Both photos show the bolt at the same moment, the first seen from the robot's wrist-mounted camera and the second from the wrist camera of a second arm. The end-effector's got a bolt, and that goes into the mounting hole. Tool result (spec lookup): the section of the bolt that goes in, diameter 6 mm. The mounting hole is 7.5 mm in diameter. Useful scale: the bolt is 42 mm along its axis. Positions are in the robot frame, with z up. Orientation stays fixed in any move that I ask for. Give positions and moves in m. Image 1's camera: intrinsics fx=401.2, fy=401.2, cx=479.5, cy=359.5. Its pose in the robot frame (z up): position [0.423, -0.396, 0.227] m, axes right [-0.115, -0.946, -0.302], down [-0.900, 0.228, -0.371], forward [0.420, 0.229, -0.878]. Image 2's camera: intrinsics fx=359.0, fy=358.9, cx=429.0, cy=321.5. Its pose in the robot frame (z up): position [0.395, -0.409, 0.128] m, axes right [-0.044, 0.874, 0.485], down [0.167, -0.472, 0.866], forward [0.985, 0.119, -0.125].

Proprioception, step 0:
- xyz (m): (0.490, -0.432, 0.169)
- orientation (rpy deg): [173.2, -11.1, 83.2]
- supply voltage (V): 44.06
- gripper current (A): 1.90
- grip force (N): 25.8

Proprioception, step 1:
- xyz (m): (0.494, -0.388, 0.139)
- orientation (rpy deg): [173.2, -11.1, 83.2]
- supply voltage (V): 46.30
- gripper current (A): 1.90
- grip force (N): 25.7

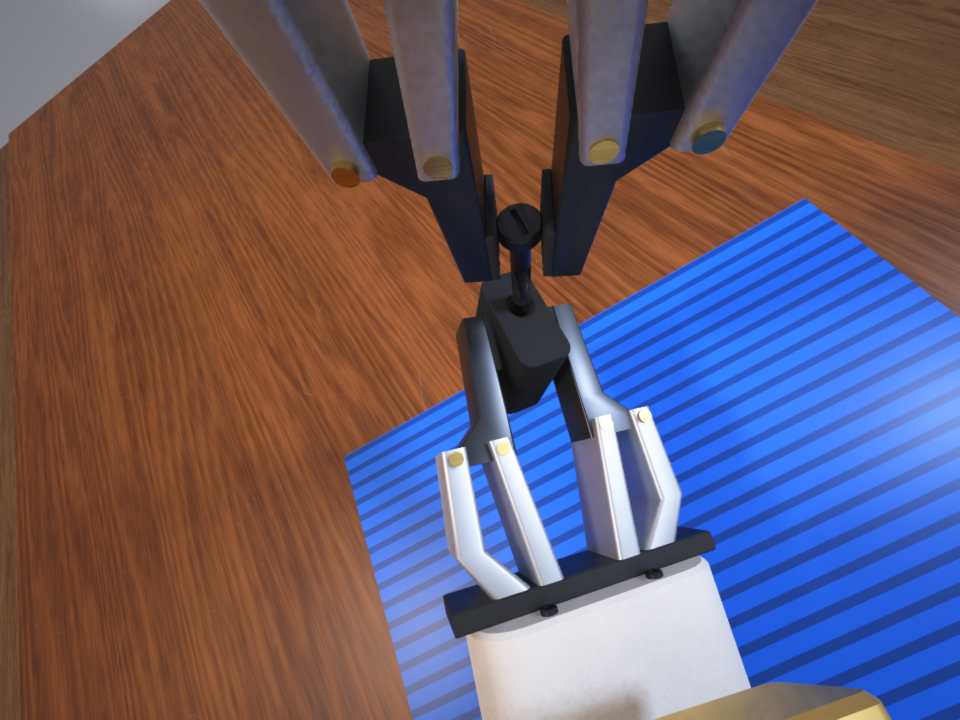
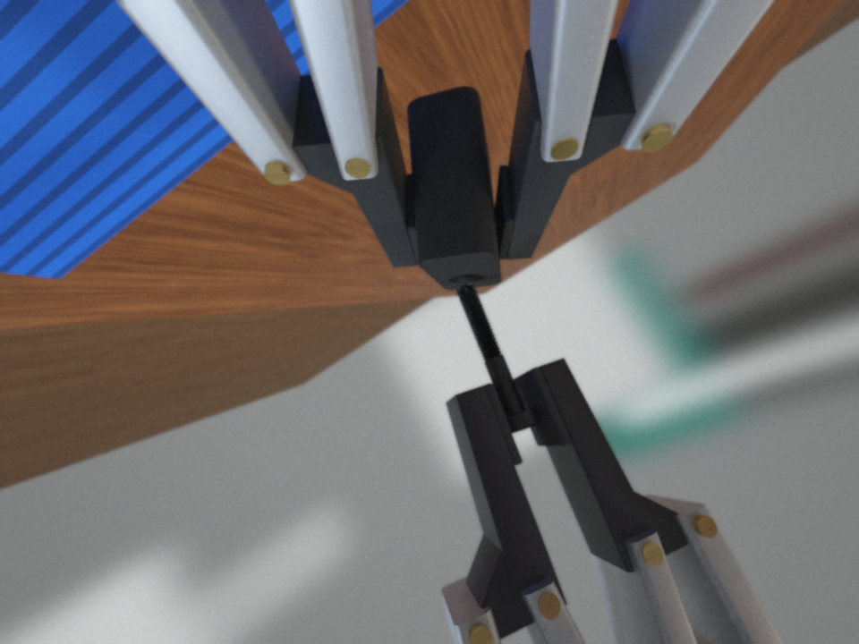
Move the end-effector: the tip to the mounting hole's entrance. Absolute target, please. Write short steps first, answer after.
Now at (0.494, -0.388, 0.139)
Move by (-0.002, 0.001, -0.002)
x: 0.494 - 0.002 = 0.492
y: -0.388 + 0.001 = -0.387
z: 0.139 - 0.002 = 0.137
Answer: (0.492, -0.387, 0.137)
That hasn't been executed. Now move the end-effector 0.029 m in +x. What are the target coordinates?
(0.523, -0.388, 0.139)
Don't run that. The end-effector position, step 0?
(0.490, -0.432, 0.169)
